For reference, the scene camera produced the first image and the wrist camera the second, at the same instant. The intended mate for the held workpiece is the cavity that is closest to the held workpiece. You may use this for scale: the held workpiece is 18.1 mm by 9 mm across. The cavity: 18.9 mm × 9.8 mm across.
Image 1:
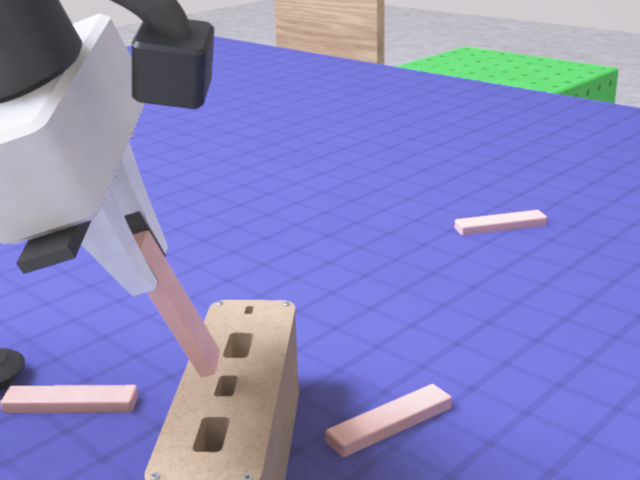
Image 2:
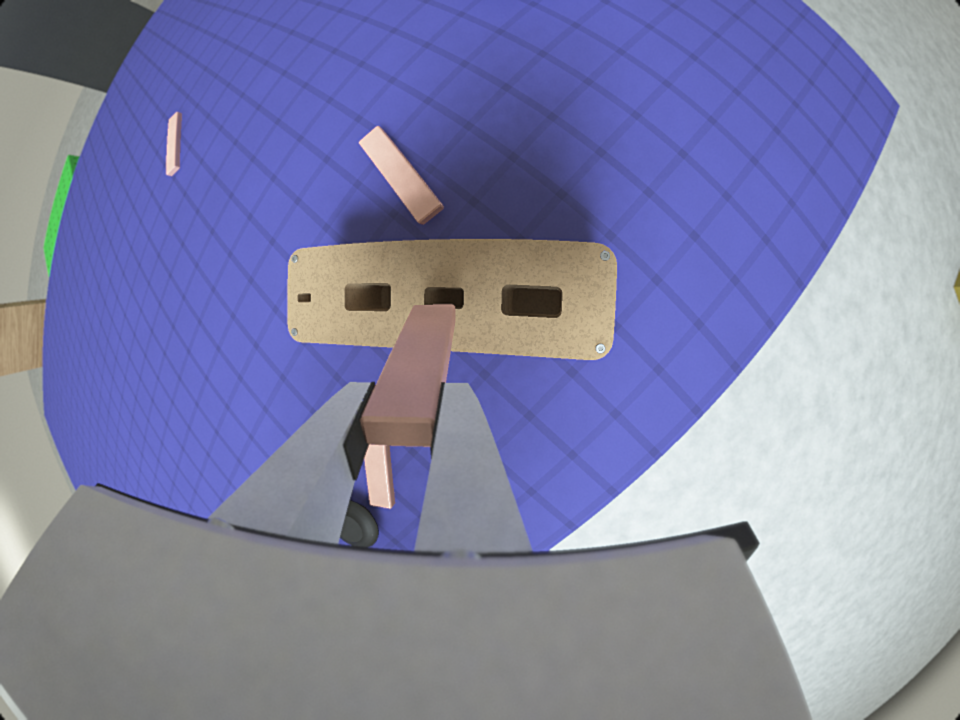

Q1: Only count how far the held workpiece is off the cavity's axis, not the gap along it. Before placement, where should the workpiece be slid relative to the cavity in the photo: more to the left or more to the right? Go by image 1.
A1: It should be slid more to the right.
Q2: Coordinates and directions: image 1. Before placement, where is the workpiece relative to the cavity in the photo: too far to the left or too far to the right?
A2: It's too far to the left.
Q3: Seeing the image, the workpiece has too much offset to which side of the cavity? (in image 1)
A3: The left
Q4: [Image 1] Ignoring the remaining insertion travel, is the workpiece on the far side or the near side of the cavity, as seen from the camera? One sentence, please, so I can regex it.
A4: It is on the far side.
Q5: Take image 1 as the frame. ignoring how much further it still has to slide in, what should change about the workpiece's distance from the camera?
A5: make it closer
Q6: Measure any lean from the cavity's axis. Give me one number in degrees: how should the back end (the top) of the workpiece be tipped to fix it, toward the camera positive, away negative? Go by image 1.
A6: -8°
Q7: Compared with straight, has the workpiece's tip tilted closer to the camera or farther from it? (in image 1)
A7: Farther from the camera.
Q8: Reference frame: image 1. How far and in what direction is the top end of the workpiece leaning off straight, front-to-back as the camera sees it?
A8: 8° toward the camera
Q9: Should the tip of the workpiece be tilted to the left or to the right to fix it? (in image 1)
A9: The tip should be tilted to the left.
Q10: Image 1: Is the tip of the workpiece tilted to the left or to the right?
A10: The tip is tilted to the right.
